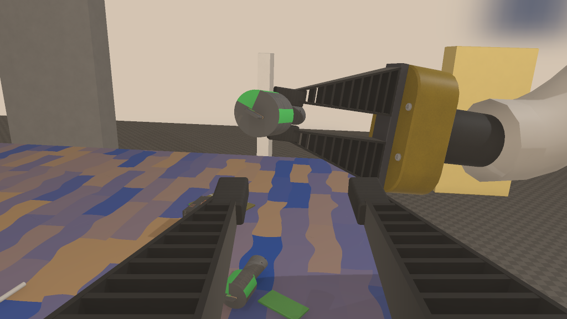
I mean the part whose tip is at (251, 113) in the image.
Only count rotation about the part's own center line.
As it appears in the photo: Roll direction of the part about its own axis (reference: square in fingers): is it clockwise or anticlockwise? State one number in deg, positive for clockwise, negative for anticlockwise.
17.7
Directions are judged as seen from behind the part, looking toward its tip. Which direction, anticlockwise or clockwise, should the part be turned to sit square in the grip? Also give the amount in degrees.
clockwise, 17.7 degrees
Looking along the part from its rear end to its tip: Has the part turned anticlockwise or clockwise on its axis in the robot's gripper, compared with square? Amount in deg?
anticlockwise, 17.7 degrees
